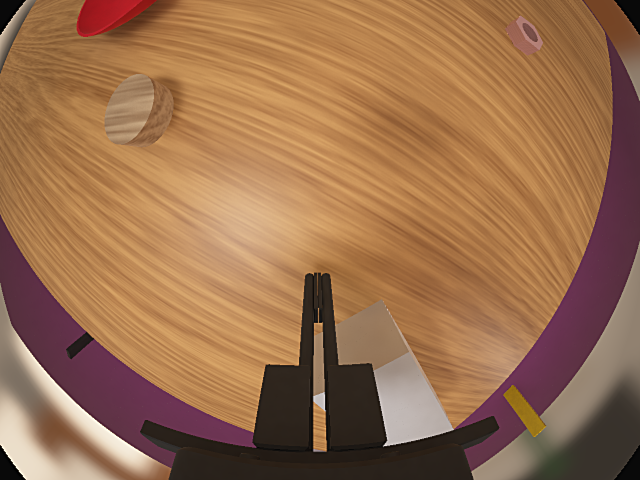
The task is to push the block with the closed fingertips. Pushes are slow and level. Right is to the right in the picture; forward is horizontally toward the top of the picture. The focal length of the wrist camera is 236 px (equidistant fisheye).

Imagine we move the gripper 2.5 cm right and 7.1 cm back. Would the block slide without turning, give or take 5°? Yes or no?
No

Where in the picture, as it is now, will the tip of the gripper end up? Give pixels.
(352, 365)

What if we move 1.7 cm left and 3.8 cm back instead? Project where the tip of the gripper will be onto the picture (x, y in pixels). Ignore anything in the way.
(292, 331)
